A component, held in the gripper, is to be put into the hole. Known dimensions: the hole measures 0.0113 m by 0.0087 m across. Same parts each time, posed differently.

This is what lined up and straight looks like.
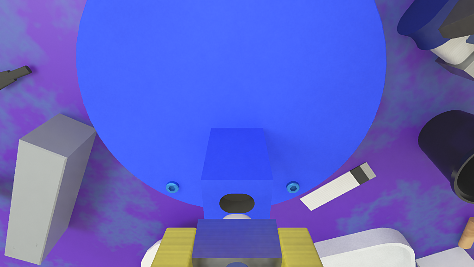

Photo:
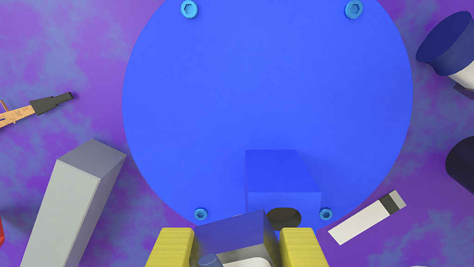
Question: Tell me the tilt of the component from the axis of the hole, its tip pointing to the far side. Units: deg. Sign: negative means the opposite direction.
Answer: -5
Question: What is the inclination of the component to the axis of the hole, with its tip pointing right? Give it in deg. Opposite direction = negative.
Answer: 7
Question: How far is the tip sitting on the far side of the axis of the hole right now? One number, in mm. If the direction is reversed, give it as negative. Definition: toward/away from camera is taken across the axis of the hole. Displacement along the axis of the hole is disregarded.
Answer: -3.1
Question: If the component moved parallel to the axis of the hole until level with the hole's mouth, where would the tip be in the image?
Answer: [240, 216]
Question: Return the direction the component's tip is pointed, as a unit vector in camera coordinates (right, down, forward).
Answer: [0.10, -0.41, 0.91]

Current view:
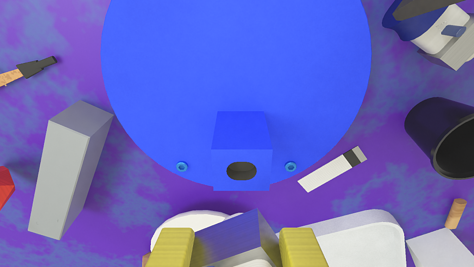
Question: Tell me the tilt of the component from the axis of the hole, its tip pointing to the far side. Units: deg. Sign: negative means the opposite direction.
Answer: 0
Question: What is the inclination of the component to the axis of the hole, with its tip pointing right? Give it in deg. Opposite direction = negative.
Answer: 0
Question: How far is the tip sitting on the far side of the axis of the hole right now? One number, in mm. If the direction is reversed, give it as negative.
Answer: 1.1
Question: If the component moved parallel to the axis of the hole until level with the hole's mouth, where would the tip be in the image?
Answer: [237, 173]
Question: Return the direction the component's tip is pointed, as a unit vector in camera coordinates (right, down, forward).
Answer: [0.00, -0.49, 0.87]

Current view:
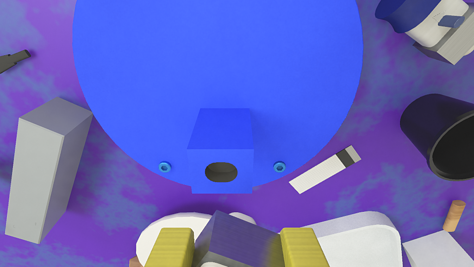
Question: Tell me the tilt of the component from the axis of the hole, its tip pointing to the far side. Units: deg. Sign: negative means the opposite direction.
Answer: -4
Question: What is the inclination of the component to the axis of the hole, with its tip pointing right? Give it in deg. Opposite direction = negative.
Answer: 5
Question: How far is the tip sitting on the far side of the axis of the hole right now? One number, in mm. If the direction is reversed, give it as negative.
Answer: 4.1
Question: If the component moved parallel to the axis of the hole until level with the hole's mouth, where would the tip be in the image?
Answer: [239, 182]
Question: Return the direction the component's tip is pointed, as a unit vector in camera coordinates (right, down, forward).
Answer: [0.09, -0.55, 0.83]

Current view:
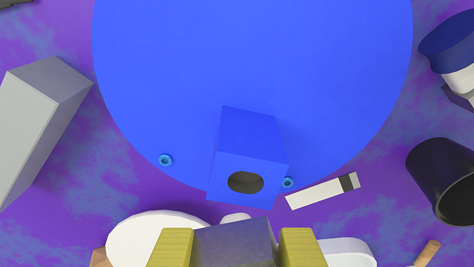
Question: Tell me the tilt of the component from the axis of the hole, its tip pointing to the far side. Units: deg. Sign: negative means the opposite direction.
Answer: -7
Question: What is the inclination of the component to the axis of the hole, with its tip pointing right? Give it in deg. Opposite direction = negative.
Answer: -1
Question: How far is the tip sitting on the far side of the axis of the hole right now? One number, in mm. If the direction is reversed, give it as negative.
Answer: 6.6
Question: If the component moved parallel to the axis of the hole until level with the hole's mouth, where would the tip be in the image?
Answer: [236, 198]
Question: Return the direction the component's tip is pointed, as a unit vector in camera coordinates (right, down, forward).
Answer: [-0.02, -0.59, 0.80]

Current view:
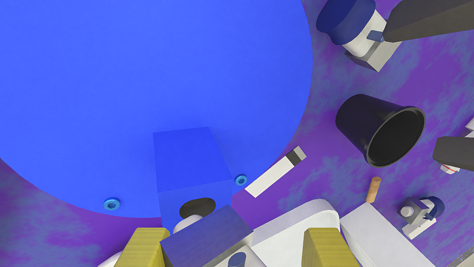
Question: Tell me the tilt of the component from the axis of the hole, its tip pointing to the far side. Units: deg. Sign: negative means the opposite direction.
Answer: -4
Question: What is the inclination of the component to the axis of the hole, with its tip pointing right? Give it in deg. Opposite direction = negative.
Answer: -20
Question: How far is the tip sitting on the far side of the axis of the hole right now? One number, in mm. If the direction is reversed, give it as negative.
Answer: -0.3
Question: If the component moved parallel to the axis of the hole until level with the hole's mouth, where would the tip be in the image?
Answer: [184, 212]
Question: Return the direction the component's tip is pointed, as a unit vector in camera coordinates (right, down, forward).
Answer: [-0.62, -0.45, 0.64]
